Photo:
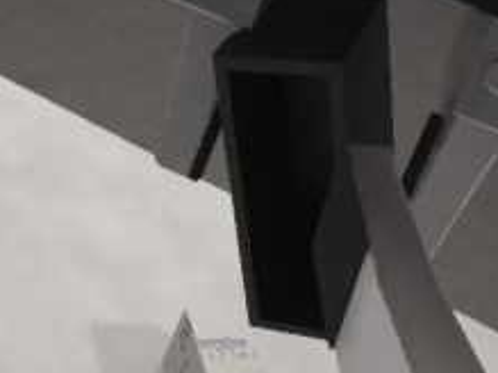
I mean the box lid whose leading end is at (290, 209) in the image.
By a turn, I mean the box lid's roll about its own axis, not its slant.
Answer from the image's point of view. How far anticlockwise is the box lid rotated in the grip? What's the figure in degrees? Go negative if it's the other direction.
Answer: 24.6
